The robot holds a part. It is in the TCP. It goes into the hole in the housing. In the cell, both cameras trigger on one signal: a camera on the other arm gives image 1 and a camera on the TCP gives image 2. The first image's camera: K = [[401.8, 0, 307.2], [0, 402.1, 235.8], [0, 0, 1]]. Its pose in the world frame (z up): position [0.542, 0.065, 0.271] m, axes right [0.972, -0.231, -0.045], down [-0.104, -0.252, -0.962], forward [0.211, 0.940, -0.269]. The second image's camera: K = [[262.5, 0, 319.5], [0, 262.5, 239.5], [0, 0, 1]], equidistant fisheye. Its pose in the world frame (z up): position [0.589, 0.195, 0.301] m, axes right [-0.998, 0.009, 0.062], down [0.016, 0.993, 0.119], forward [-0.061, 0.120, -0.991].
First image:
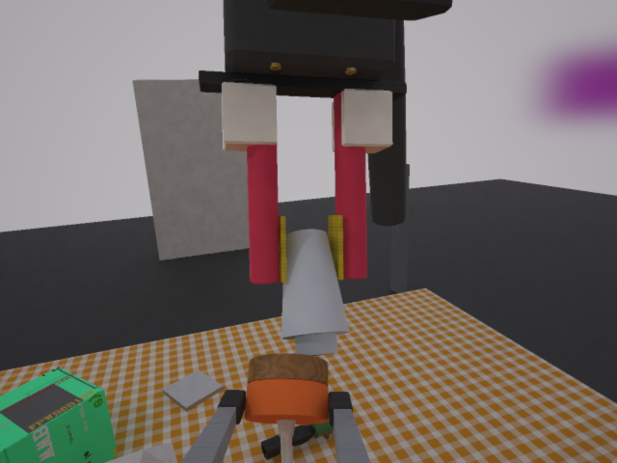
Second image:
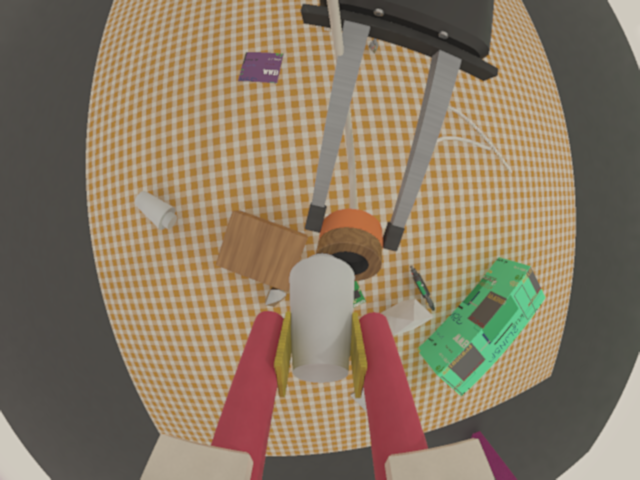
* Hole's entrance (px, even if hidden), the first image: (288, 362)
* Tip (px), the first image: (317, 355)
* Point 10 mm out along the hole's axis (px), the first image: (289, 340)
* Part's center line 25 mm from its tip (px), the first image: (312, 301)
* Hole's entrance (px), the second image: (347, 264)
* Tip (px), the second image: (322, 266)
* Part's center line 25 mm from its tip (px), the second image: (321, 305)
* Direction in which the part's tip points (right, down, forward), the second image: [0.02, -0.64, 0.77]
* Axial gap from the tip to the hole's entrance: 4.0 mm
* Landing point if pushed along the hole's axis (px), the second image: (323, 260)
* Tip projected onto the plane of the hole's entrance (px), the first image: (317, 364)
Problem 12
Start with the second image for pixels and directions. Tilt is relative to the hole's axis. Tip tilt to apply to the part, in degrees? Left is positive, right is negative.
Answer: -8°
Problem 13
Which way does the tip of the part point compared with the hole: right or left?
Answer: Left
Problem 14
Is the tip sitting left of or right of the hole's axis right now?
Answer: Left
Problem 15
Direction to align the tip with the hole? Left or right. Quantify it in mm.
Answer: 13.1 mm right
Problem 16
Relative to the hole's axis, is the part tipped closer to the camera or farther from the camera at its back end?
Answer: Closer
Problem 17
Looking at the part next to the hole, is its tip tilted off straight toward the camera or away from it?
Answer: Its tip is tilted off away from the camera.
